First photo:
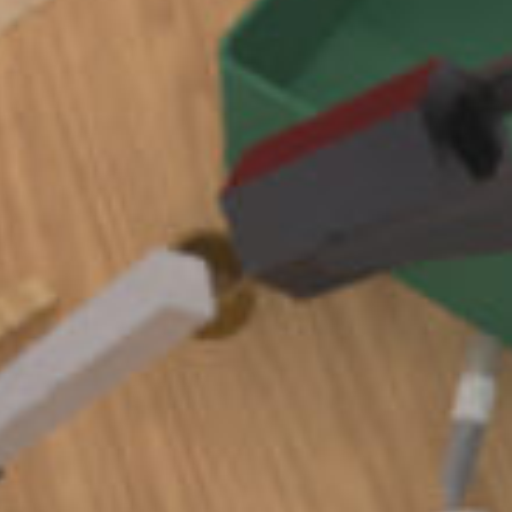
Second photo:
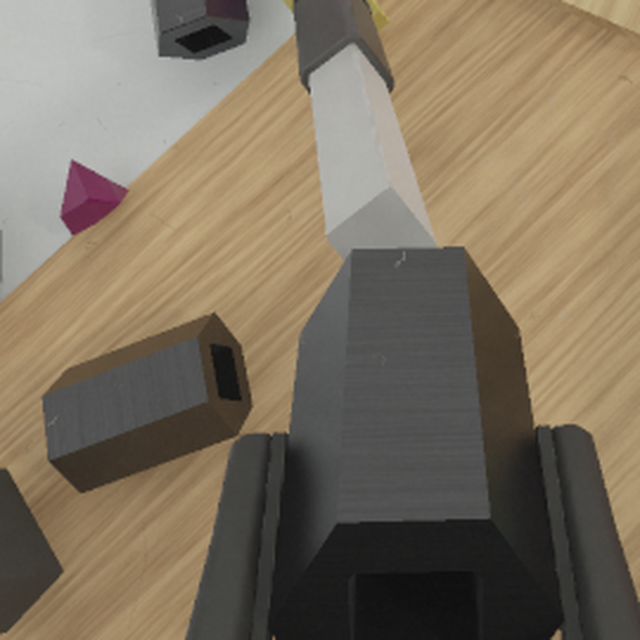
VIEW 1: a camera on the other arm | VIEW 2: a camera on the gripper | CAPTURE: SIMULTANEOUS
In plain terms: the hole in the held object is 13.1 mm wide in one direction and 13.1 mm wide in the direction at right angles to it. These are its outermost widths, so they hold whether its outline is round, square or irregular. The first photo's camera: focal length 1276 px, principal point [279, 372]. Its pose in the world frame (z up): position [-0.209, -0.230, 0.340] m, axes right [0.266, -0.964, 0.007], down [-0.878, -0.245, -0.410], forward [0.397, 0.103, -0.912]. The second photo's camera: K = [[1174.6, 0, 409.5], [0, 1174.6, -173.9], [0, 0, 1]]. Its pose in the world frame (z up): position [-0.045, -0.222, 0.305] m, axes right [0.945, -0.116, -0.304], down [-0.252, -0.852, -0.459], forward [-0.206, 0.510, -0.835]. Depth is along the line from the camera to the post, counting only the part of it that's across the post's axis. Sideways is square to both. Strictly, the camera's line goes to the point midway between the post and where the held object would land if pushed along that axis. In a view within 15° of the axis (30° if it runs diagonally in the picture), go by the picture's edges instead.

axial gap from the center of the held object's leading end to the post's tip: 23 mm
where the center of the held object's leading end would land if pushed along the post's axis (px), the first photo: [194, 284]
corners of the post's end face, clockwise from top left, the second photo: [324, 236], [390, 185], [439, 246], [373, 297]
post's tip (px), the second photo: [382, 241]

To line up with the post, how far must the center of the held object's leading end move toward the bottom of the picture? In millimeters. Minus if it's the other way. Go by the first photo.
-1
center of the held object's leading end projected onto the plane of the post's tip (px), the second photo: [391, 252]
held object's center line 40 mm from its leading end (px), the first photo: [456, 149]
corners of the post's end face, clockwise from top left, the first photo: [153, 246], [205, 260], [216, 317], [163, 305]
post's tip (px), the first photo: [185, 282]
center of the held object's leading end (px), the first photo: [273, 225]

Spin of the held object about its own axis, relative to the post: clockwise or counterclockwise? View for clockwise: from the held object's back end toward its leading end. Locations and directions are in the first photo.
clockwise

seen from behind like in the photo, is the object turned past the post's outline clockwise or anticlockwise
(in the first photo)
clockwise
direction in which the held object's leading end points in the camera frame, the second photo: [-0.02, -0.26, 0.96]
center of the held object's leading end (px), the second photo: [409, 329]

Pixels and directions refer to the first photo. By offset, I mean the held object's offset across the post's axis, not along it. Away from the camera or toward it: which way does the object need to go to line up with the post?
toward

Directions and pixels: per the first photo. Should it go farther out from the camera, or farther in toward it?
Farther in toward the camera, 2 mm.
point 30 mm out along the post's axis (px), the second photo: [404, 345]

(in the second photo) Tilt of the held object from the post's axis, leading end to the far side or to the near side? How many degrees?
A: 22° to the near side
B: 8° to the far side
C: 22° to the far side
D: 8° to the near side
D
